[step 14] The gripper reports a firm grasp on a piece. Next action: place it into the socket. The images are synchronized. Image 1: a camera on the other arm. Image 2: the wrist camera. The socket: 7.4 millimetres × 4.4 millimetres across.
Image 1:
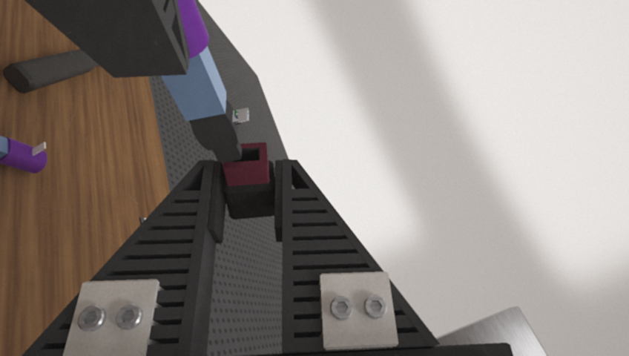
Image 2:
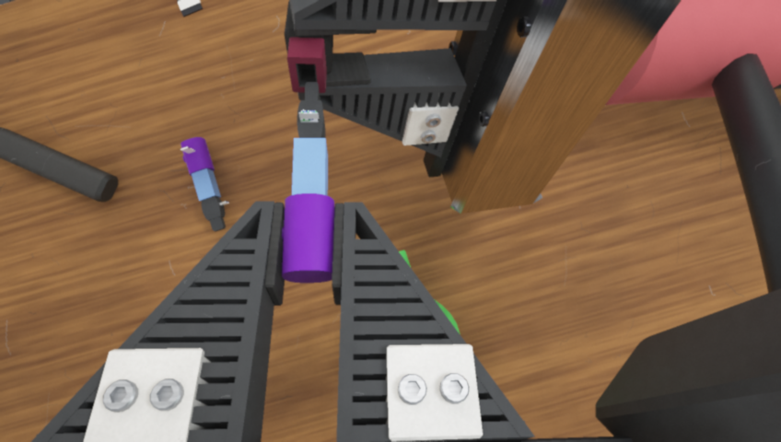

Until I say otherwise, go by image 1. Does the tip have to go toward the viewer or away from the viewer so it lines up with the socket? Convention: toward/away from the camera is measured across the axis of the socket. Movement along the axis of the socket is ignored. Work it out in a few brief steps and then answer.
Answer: Image 1: tip at (231, 157), socket at (245, 154)
Image 2: tip at (312, 88), socket at (307, 75)
Let g be the gap along the axis, d the offset away from image 1's camera, and s the offset to the right in image 1
s ≈ -3.9 mm
In image 1 it looks -0.1 mm out along the axis: 0.7 g + 0.71 d + 0.02 s = -0.1
In image 2 it looks 1.8 mm across the axis (right is positive): -0.95 d - 0.3 s = 1.8
Solving: g = 0.6 mm, d = -0.7 mm
Answer: Away

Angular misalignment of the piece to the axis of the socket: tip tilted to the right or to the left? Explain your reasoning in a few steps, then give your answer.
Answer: Tip at (231, 157)
20 mm back along its center line: (204, 101)
If it were straight, that would be at (219, 98)
The difference has a component of 14.9 px to the left
At about 4.39 px/mm, that's 14.9 / 4.39 = 3.4 mm
Its tail end leans asin(3.4 / 20) = 10° that way, so its tip points to the right
Answer: Right
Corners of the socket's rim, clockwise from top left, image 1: (232, 150), (258, 148), (258, 159), (231, 161)
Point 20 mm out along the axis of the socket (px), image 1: (235, 96)
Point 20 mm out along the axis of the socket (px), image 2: (302, 132)
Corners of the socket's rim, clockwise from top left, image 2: (297, 64), (314, 65), (316, 86), (300, 86)
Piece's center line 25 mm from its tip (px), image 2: (311, 169)
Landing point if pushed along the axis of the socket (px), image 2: (313, 86)
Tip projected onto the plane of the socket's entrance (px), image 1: (231, 158)

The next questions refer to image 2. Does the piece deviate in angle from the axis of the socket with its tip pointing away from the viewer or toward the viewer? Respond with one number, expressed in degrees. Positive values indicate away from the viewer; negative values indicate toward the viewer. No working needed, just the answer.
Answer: -9

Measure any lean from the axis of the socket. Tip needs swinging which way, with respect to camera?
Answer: Away from the camera.
